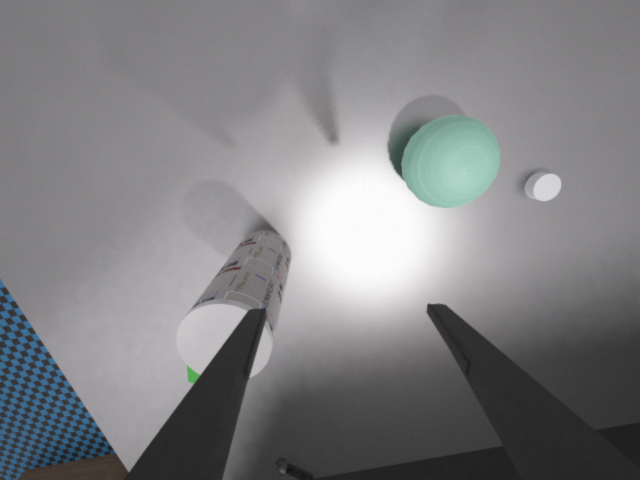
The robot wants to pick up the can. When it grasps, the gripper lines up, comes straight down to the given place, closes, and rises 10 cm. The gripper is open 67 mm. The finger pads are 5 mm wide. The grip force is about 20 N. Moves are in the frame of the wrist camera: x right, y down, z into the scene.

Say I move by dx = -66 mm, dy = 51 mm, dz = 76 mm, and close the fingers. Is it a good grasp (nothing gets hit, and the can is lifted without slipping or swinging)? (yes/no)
no
